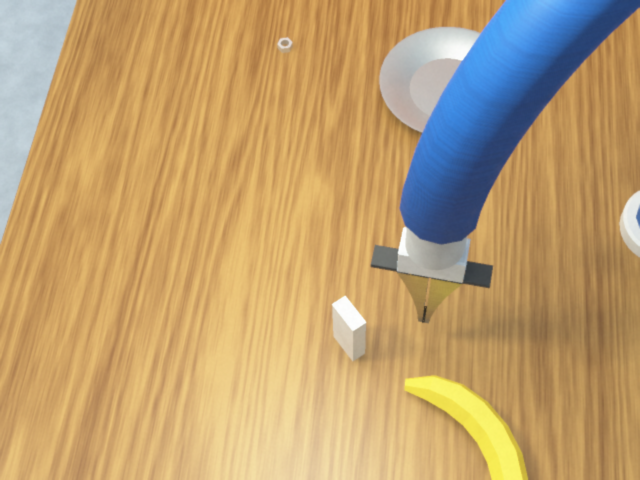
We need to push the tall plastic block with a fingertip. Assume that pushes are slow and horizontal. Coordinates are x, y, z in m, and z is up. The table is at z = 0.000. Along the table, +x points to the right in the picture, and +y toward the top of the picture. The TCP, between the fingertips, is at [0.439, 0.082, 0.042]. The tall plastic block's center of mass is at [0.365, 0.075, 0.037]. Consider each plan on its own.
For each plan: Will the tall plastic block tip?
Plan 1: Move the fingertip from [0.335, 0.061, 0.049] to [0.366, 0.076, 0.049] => Yes
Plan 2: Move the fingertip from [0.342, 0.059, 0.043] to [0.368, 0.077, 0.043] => Yes
